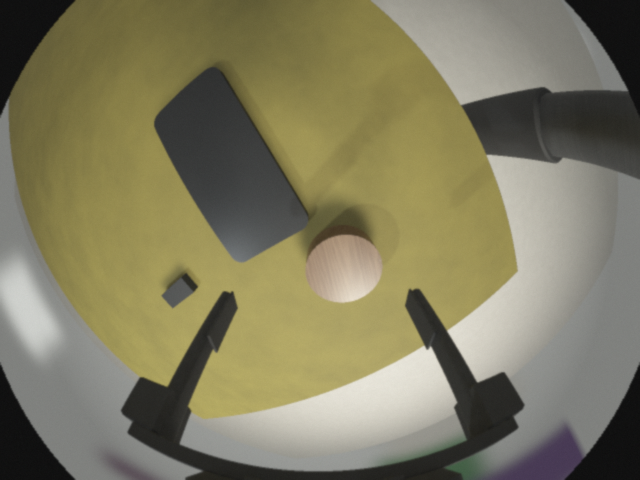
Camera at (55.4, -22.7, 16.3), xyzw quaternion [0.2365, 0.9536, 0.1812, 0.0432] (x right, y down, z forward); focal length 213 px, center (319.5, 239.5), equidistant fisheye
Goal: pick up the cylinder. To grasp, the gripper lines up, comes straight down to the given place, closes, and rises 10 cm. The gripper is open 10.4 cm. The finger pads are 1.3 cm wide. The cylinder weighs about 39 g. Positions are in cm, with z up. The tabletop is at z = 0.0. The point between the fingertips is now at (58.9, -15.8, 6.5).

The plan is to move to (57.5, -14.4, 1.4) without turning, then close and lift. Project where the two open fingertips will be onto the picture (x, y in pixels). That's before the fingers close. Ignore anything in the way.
(279, 268) and (405, 265)

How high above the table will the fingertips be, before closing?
1.4 cm

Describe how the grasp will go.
It's held firmly, and lifts cleanly.

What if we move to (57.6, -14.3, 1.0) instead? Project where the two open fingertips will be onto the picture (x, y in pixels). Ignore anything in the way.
(280, 267) and (402, 264)

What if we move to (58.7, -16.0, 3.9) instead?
(247, 274) and (395, 272)

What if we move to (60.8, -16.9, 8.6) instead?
(190, 317) and (380, 323)

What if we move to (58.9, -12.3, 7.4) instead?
(265, 347) and (422, 339)

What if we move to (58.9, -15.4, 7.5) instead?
(235, 315) and (413, 312)

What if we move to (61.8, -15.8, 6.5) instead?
(206, 312) and (363, 316)

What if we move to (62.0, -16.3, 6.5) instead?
(200, 307) and (357, 313)

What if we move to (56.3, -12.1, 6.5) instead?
(301, 327) and (448, 315)
